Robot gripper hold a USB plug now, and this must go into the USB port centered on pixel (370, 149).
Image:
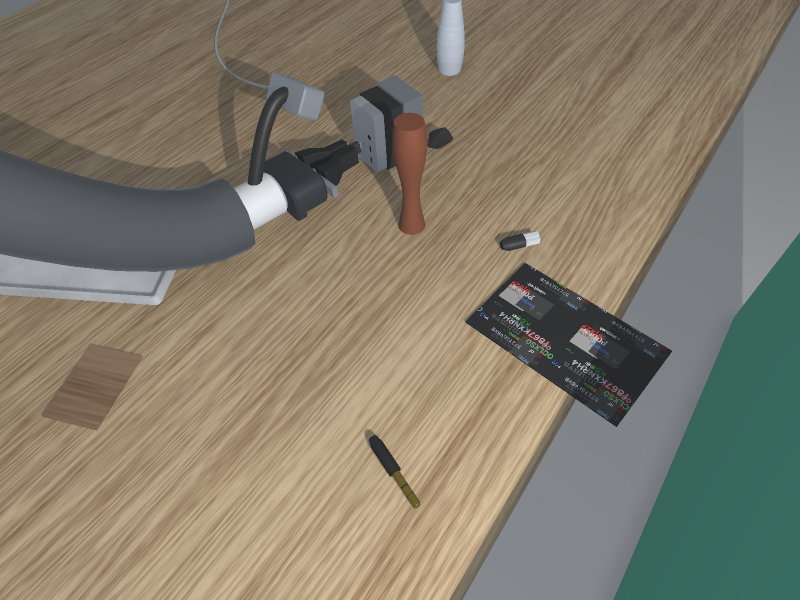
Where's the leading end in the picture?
(364, 143)
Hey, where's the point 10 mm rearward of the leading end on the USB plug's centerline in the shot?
(356, 147)
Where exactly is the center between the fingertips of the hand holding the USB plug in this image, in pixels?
(350, 150)
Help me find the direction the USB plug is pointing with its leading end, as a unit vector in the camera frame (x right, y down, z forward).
[0.80, -0.53, 0.27]
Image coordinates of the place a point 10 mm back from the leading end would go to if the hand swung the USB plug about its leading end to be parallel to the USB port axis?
(356, 147)
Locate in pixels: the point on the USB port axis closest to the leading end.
(369, 149)
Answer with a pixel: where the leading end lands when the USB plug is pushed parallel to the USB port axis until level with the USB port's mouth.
(365, 143)
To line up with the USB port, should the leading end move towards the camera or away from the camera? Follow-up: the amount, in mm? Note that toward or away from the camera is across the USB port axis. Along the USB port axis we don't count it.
Can't tell exactly from this view: somewhere between 15.0 mm towards and 3.0 mm towards. I'd look again from closer, or from another side.
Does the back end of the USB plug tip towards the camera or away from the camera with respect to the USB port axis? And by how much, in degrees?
Hard to tell from this view: probably between 20° towards and 14° away. A closer look or another angle would help.
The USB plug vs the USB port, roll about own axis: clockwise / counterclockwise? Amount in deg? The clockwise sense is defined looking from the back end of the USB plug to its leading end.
Can't tell exactly from this view: probably between 43° clockwise and 17° counterclockwise. I'd look again from closer, or from another side.
